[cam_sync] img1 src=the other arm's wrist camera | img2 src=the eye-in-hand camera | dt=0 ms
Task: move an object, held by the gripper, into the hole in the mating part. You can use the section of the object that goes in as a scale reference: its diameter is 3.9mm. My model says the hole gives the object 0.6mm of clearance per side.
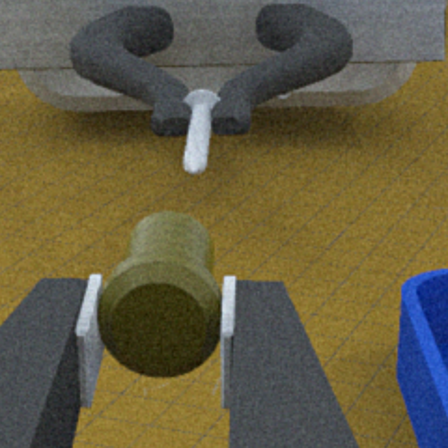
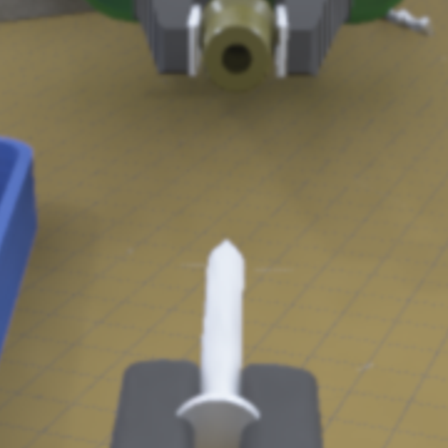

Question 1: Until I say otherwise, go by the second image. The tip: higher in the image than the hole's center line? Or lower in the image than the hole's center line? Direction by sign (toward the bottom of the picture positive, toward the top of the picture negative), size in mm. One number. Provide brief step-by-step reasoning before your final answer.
Tip at [226, 242], hole at [236, 58]
Gap along the axis ≈ 62.2 mm
Pushed straight in, it lands at [233, 112]
Its miss has a component of 53.2 px toward the bottom of the picture
Scale that way ≈ 6.17 px/mm
Offset = 53.2 / 6.17 = 8.6 mm
Final answer: 8.6

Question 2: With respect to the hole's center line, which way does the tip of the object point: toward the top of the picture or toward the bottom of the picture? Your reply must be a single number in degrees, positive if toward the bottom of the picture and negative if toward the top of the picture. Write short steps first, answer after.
Tip at [226, 242]
30 mm back along its center line: [221, 359]
If it were straight, that would be at [220, 347]
The difference has a component of 12.2 px toward the bottom of the picture
At about 9.18 px/mm, that's 12.2 / 9.18 = 1.3 mm
Its back end leans asin(1.3 / 30) = 2° that way, so its tip points toward the top of the picture
Final answer: -2

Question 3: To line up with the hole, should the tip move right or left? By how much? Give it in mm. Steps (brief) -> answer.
Tip at [226, 242], hole at [236, 58]
Gap along the axis ≈ 62.2 mm
Pushed straight in, it lands at [233, 112]
Its miss has a component of 2.8 px left
Scale that way ≈ 6.18 px/mm
Offset = 2.8 / 6.18 = 0.5 mm
Final answer: Right, 0.5 mm

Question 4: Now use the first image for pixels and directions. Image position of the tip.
[193, 172]

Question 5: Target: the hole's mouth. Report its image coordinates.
[170, 252]

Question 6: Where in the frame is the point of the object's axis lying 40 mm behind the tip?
[201, 118]

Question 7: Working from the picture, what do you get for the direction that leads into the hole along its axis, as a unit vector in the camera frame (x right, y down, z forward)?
[0.02, 0.46, -0.89]

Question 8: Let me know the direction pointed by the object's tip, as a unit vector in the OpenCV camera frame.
[0.03, 0.42, -0.91]

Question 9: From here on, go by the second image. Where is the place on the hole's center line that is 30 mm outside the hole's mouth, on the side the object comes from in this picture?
[234, 105]

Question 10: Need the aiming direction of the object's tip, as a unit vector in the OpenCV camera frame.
[0.02, -0.47, 0.88]

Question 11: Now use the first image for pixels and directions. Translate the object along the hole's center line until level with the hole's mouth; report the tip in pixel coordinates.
[174, 316]
